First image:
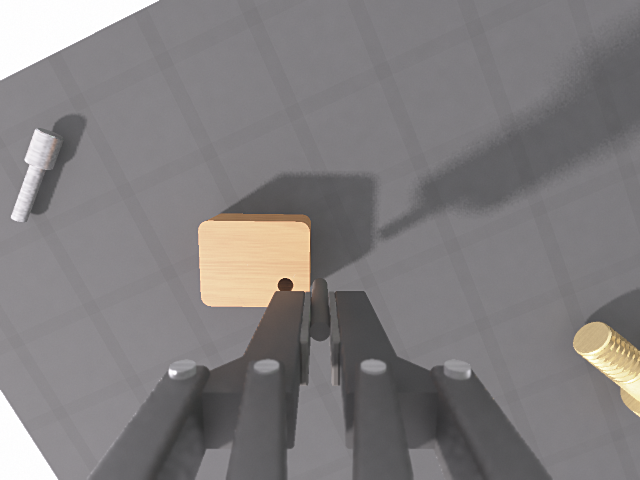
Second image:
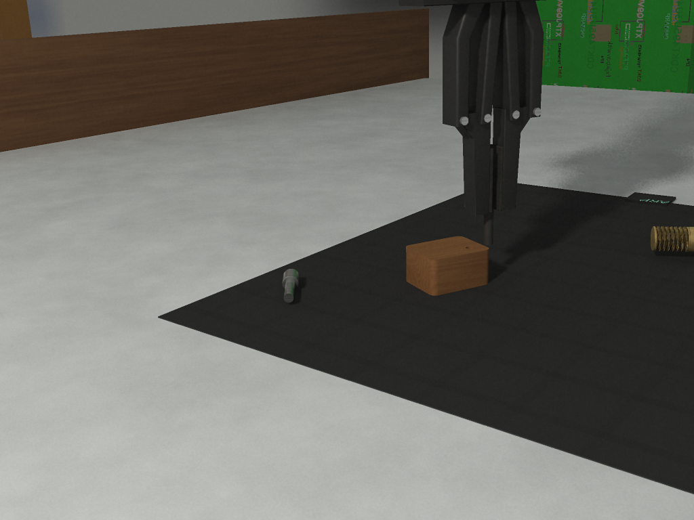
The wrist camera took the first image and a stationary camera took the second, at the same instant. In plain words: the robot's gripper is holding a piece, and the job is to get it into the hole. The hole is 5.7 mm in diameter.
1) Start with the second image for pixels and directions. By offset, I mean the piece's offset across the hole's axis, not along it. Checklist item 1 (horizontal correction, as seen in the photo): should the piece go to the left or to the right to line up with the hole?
Left

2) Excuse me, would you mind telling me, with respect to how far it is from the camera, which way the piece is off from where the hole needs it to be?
Too far from the camera
